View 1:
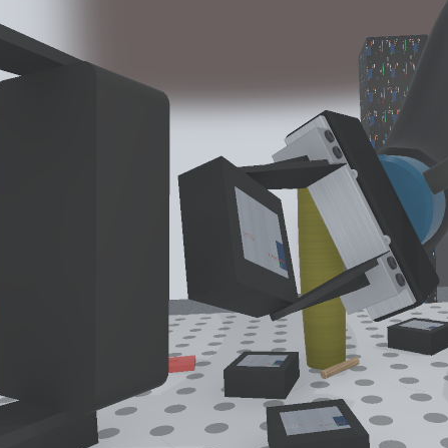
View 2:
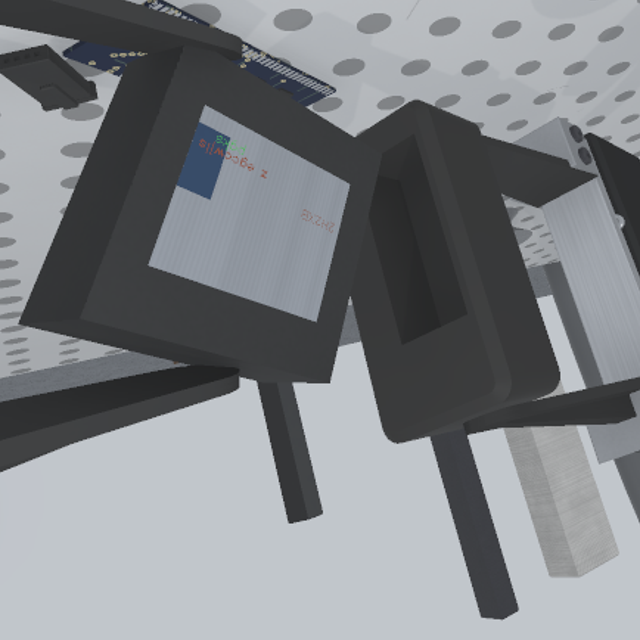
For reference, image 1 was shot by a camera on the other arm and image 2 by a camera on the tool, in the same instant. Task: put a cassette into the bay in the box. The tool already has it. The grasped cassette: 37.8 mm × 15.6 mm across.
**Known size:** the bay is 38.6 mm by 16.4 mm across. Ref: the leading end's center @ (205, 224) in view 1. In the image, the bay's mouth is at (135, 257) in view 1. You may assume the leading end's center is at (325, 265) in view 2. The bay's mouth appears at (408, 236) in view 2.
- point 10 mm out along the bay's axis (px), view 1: (166, 255)
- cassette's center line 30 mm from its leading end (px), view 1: (261, 252)
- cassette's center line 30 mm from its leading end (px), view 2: (148, 191)
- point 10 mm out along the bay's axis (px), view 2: (373, 231)
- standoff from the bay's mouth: 25 mm
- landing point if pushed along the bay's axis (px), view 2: (420, 273)
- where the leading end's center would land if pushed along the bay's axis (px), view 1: (137, 221)

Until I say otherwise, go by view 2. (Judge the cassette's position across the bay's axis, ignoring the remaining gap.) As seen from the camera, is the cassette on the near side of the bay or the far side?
near

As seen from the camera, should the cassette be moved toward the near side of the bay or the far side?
far

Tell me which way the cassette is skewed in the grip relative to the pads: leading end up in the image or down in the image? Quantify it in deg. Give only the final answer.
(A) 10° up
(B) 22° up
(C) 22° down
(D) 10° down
C

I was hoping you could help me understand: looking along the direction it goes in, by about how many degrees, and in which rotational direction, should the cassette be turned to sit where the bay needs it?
19° counterclockwise

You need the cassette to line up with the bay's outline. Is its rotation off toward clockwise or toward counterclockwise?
It's off toward clockwise.

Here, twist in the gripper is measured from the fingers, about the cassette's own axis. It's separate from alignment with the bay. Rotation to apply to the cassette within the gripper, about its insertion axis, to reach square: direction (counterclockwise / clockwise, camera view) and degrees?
clockwise, 8°

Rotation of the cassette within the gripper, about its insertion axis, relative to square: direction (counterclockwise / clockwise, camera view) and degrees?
counterclockwise, 8°

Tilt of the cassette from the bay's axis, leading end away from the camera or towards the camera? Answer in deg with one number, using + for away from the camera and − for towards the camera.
-7

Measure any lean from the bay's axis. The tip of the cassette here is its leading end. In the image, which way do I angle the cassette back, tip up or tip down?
Tip up
